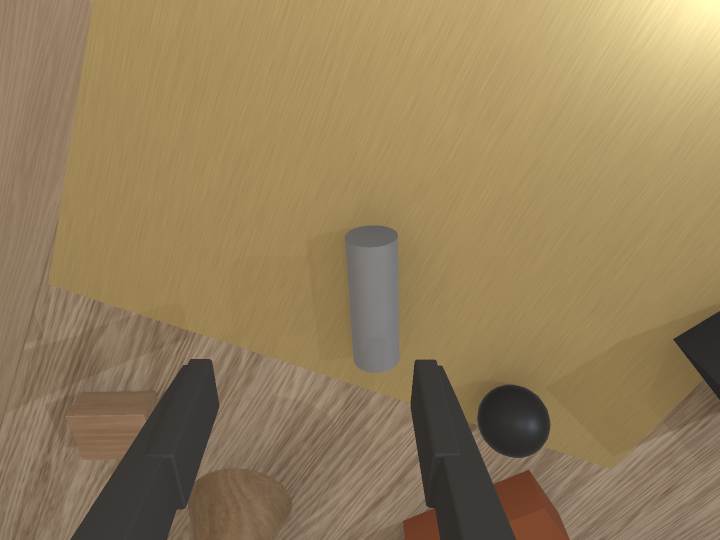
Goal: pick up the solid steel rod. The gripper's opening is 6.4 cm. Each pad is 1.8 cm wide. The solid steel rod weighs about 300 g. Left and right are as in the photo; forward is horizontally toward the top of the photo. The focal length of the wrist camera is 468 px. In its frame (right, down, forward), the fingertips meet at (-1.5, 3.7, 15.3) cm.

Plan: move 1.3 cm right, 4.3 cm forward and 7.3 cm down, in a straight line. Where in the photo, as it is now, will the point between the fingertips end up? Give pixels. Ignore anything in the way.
(352, 186)

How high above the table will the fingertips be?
2.9 cm

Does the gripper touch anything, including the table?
No.
